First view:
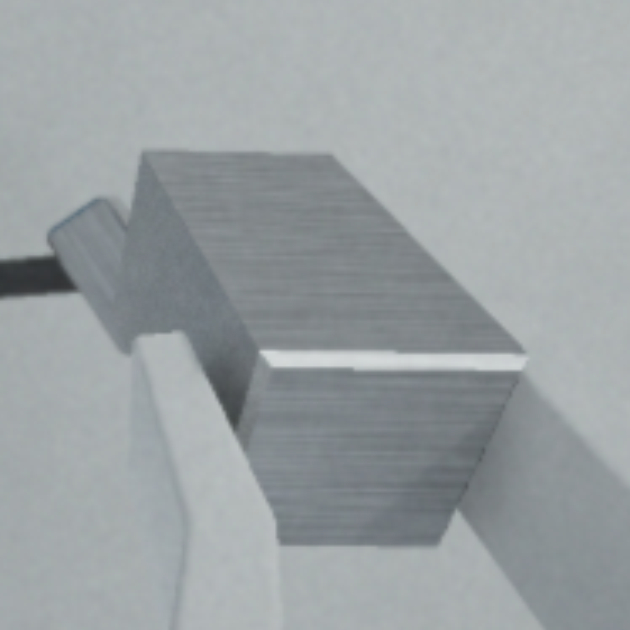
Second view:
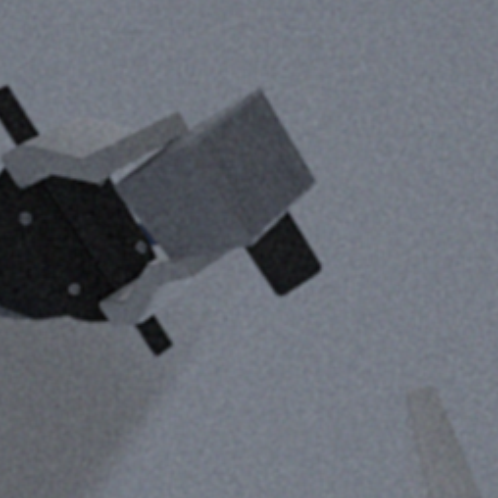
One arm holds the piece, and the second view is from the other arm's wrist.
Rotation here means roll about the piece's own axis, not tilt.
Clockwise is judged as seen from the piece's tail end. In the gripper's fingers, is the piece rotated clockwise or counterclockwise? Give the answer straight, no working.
clockwise
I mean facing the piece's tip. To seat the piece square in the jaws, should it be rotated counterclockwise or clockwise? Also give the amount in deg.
8° clockwise
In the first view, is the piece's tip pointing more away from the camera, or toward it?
away
